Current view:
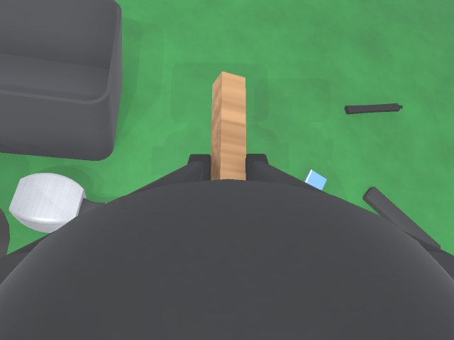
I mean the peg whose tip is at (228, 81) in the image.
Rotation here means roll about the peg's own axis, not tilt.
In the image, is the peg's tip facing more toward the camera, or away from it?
Away
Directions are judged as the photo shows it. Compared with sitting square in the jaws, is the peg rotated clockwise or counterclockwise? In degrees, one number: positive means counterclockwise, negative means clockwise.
-24
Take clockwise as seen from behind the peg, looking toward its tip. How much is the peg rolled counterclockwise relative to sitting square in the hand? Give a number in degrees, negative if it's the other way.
-24
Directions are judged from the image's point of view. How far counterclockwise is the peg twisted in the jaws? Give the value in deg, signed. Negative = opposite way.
-24
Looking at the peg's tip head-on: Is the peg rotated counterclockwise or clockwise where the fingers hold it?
Counterclockwise
